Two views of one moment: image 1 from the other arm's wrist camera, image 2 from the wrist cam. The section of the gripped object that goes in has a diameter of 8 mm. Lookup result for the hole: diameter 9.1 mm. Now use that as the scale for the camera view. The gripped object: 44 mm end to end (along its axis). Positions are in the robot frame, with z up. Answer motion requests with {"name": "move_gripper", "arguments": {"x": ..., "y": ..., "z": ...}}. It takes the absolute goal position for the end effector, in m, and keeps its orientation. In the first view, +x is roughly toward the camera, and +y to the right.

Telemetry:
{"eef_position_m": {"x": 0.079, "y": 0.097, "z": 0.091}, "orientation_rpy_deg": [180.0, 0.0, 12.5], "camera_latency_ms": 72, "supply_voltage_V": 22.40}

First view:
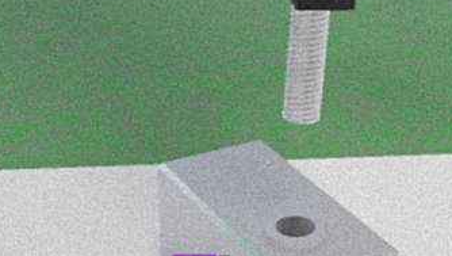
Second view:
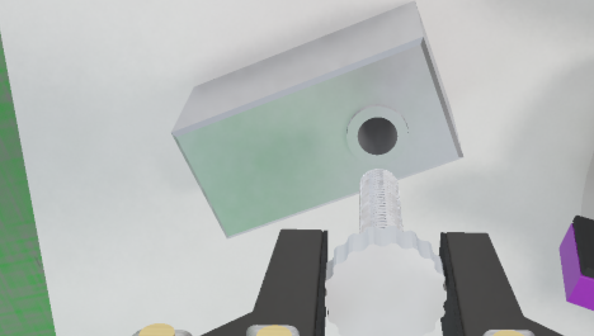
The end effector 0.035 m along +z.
{"name": "move_gripper", "arguments": {"x": 0.079, "y": 0.097, "z": 0.126}}
